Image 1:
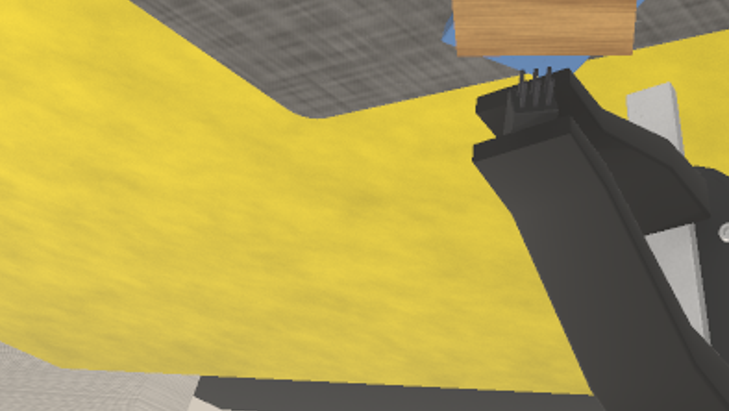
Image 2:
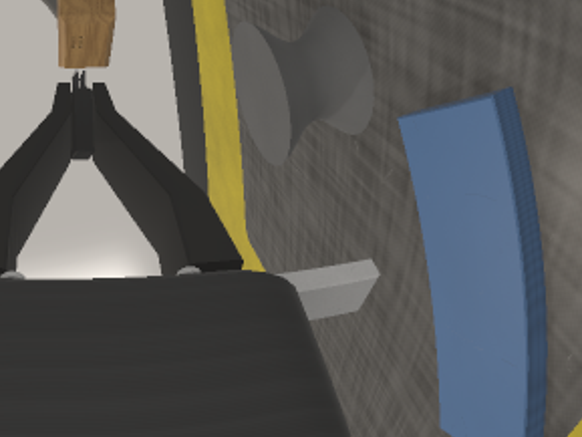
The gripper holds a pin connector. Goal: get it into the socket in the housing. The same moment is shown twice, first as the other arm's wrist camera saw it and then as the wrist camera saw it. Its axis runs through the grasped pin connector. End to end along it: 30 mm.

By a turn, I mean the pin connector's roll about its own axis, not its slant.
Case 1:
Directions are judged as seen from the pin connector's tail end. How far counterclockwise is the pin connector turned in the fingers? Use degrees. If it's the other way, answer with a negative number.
-11.1

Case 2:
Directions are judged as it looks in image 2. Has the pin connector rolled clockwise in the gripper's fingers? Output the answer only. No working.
Yes

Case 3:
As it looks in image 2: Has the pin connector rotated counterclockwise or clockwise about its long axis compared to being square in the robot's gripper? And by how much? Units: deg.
11.1° clockwise

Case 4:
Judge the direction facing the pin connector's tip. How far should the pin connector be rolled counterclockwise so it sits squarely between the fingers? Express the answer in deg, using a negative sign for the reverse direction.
-11.1
